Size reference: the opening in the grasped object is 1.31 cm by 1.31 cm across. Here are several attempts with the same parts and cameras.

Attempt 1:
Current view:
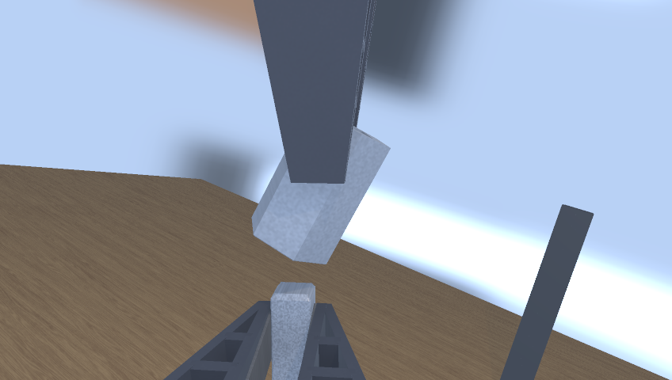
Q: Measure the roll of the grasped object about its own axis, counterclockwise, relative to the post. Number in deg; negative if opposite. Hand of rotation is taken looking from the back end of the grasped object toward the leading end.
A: 18

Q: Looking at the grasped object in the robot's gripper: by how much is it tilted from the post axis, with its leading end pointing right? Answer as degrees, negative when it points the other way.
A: -27
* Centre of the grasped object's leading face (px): [287, 241]
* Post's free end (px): [293, 287]
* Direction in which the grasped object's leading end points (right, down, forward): [-0.47, 0.87, 0.17]
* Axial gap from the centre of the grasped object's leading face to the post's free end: 15.5 mm

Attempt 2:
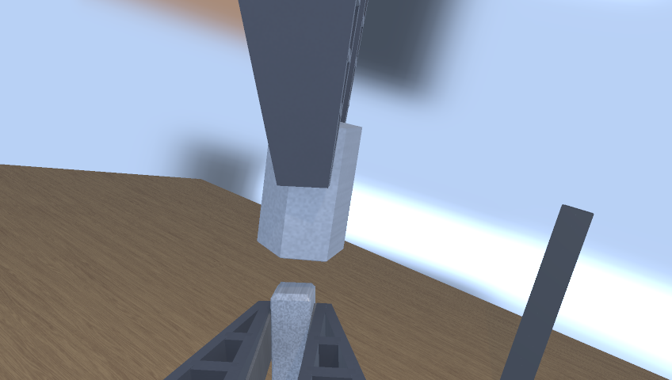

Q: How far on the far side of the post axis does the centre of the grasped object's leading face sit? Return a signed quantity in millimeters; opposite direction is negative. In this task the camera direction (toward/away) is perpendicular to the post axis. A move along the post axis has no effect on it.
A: 5.0

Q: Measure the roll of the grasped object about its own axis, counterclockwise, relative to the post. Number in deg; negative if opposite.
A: -17

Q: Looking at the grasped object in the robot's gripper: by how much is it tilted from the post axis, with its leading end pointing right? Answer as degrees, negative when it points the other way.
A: -8
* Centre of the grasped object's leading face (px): [300, 245]
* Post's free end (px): [293, 287]
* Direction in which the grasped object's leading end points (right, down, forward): [-0.14, 0.97, 0.21]
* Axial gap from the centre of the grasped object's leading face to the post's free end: 12.5 mm
